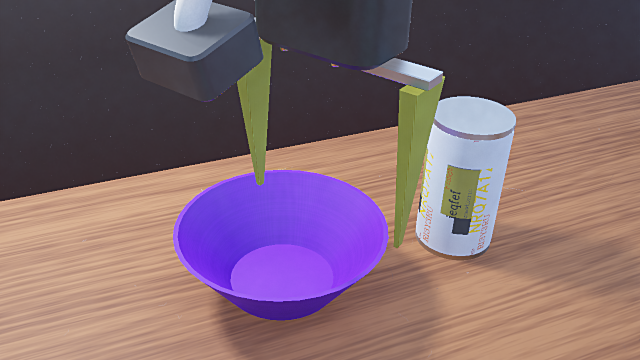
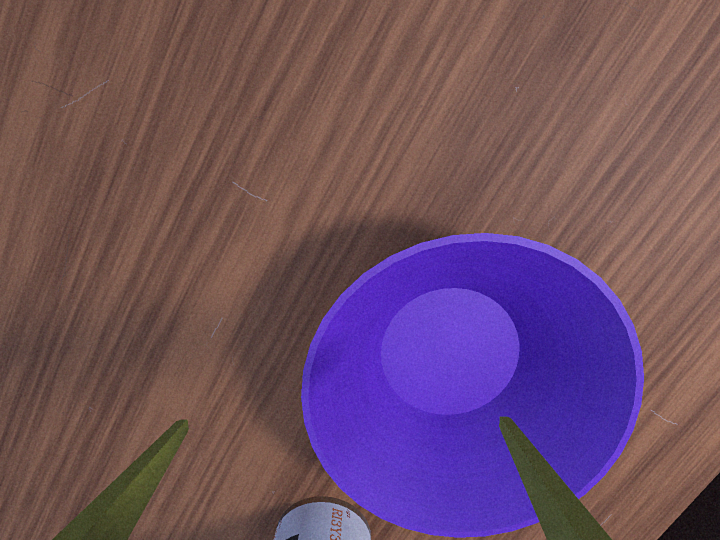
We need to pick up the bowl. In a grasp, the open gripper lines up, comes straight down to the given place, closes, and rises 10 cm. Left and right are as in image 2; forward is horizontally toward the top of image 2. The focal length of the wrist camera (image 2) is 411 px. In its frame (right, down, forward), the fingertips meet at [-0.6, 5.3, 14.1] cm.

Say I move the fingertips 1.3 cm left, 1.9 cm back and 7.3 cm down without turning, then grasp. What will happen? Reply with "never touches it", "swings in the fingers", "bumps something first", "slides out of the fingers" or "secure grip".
swings in the fingers

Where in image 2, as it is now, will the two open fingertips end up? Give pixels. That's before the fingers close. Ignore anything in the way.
[224, 371] and [427, 368]

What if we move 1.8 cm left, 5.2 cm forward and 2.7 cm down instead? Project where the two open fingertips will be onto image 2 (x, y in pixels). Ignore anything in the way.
[158, 260] and [440, 255]

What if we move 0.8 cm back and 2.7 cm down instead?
[217, 401] and [477, 398]
